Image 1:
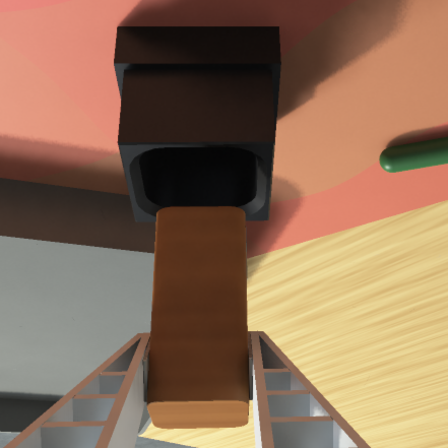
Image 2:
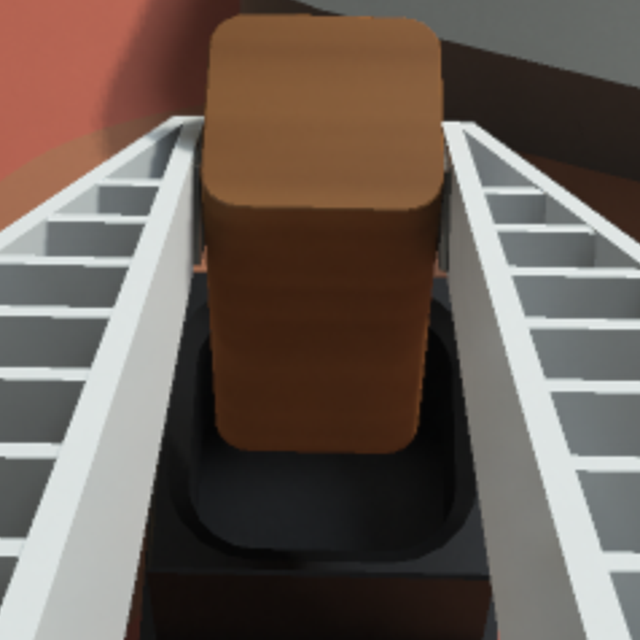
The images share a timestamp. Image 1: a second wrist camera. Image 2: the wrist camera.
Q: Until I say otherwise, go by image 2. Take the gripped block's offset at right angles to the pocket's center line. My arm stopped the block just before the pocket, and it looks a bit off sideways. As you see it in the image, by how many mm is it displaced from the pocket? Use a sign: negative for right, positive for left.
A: +0.6 mm
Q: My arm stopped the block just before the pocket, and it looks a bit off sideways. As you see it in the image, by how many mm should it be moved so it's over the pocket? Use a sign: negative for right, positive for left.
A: -0.6 mm
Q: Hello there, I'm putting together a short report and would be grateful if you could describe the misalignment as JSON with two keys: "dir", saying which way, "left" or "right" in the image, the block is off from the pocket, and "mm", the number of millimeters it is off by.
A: {"dir": "left", "mm": 0.6}
